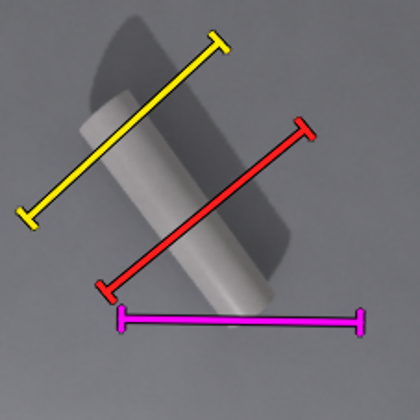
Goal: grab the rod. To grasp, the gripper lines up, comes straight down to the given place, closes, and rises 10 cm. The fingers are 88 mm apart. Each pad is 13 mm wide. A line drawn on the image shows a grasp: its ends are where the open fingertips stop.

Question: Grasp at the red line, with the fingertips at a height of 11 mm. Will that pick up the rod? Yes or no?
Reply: Yes
